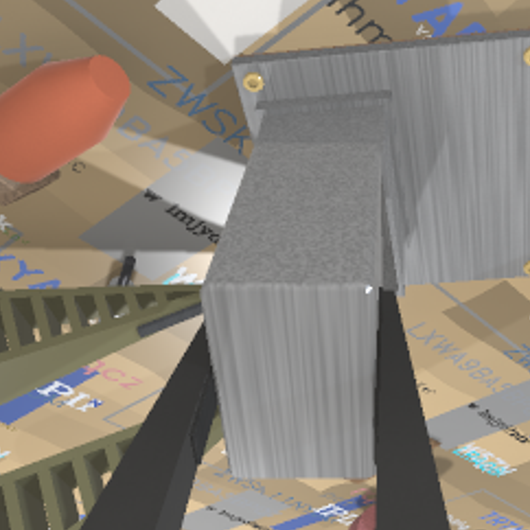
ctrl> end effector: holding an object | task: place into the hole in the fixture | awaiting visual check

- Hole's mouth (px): [333, 235]
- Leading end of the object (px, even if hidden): [321, 230]
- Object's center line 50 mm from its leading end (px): [300, 360]
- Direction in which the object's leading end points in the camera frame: [0.00, -0.50, 0.86]
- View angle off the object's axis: 33.2°
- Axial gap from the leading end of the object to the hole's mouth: 11.9 mm
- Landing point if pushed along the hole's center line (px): [325, 201]
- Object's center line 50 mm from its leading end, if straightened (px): [303, 387]
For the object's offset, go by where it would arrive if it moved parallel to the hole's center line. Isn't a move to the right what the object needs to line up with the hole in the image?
Yes
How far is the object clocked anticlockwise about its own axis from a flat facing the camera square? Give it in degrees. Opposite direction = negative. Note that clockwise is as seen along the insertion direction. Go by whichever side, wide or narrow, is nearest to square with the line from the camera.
10.7
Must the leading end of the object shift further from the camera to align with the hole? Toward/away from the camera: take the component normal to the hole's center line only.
Yes
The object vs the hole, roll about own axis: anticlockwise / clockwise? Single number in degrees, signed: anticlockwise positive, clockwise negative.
-6.1
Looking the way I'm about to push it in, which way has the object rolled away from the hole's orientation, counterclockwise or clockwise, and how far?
Clockwise, 6.1°.
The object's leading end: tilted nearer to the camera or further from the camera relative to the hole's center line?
Further
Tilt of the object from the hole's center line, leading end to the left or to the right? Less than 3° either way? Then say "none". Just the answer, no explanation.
none
